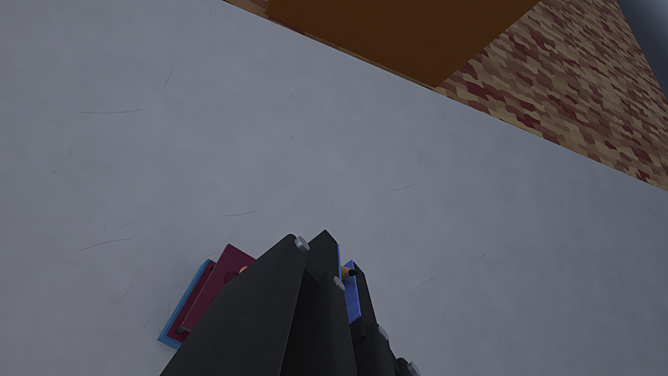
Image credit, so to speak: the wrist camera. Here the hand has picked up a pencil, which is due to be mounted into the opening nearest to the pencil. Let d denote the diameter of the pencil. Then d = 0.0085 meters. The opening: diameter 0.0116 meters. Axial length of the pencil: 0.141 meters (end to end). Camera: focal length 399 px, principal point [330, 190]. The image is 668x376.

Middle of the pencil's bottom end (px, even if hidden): [245, 273]
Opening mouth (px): [233, 280]
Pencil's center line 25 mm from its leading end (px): [256, 273]
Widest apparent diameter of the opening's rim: 17 px
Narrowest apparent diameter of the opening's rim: 16 px
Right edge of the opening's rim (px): [241, 281]
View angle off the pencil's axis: 15°
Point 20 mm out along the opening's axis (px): [243, 273]
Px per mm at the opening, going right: 1.4
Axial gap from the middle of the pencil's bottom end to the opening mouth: 0.024 m
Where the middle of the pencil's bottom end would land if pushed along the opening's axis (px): [233, 281]
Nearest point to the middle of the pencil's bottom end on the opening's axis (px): [245, 272]
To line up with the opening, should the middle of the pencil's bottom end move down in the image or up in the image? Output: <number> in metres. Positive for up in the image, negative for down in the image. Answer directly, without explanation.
0.001
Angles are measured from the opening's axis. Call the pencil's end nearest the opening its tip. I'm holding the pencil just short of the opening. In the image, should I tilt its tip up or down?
Down
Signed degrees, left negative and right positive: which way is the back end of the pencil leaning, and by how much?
-3°
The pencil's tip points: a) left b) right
b
